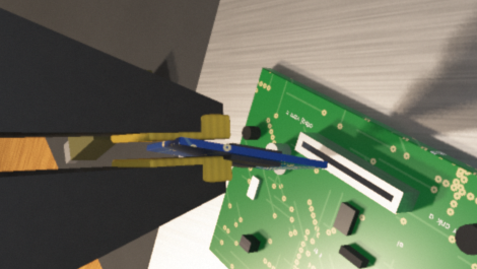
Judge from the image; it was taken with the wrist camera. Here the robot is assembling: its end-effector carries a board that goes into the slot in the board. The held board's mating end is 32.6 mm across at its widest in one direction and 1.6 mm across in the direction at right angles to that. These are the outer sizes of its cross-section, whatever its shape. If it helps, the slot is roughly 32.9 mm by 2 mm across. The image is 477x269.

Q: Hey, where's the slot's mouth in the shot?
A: (343, 169)
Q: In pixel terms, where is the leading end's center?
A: (294, 166)
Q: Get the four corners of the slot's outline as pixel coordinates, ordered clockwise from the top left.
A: (303, 140), (394, 195), (391, 202), (301, 146)
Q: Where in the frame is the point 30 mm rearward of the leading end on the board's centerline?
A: (183, 148)
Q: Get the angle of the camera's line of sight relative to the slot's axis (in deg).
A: 40 deg
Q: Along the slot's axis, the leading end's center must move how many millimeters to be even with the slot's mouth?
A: 16 mm
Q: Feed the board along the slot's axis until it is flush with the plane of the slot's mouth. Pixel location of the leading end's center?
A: (336, 165)
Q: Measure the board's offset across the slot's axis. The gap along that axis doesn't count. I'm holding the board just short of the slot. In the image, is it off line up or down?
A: up
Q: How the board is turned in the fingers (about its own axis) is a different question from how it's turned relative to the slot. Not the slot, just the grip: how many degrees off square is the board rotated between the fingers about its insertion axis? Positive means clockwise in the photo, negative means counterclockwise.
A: -2°
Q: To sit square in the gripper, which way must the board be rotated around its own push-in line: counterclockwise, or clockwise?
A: It must be rotated clockwise, by 2 degrees.
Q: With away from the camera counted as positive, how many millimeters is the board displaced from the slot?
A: 2 mm
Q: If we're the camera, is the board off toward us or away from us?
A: away from us
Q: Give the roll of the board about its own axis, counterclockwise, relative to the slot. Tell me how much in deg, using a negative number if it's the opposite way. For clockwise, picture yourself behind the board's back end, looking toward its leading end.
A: 26
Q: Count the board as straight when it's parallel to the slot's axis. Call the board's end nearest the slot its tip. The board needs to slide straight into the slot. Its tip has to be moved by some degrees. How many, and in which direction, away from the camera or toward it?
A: 18 degrees, away from the camera.
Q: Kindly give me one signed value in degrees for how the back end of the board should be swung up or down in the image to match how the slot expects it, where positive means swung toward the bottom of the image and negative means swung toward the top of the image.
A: +9°
